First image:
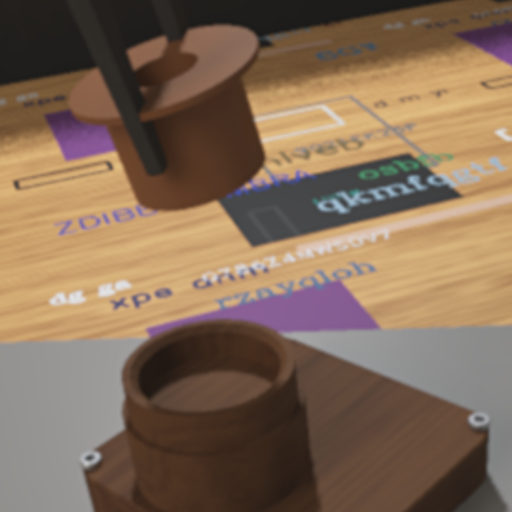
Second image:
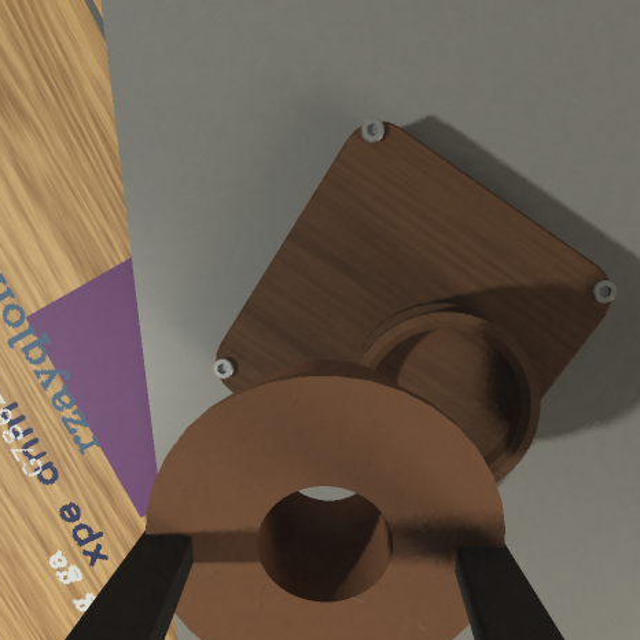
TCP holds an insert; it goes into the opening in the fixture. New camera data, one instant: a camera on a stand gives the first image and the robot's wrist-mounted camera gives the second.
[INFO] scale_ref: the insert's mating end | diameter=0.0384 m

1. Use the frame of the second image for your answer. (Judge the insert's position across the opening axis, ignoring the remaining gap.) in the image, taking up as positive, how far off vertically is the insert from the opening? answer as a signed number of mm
-1 mm
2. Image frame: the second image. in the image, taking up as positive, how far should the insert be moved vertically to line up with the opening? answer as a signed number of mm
+1 mm
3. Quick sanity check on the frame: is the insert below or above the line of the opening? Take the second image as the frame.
Below
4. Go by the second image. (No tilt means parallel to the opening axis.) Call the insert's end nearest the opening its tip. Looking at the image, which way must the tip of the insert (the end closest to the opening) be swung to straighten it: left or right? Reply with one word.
right
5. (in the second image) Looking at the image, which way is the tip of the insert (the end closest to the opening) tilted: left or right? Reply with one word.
left
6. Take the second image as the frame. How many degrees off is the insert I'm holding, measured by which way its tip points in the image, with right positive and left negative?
-4.7°
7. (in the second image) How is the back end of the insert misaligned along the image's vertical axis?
Tilted down
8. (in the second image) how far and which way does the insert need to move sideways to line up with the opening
26 mm right
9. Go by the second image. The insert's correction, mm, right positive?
26 mm
